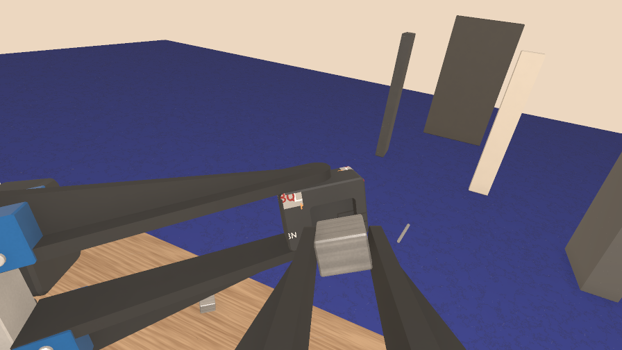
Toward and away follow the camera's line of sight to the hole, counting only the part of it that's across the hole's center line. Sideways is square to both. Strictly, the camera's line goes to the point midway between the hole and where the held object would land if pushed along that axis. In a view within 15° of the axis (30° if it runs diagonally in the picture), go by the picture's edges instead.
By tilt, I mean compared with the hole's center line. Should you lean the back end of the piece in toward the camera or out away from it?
away
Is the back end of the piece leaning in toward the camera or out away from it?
toward
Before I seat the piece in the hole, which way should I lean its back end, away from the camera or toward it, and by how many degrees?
Away from the camera, by 15.2 degrees.
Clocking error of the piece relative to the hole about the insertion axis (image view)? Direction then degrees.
CCW 3.2 deg
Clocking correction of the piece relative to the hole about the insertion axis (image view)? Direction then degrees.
CW 3.2 deg
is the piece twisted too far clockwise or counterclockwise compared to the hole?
counterclockwise
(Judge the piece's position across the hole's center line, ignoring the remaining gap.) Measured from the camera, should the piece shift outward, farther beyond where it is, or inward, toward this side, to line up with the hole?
Inward
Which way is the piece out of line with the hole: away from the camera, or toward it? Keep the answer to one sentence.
It is out of line away from the camera.
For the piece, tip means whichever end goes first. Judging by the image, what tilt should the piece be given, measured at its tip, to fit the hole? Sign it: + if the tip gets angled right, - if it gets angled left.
-10.3°
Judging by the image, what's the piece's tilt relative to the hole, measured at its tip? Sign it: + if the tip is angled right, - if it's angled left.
10.3°
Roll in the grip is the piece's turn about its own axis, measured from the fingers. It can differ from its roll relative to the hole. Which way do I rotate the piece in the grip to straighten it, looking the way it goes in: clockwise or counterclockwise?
clockwise
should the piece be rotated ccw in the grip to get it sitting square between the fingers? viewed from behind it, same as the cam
no
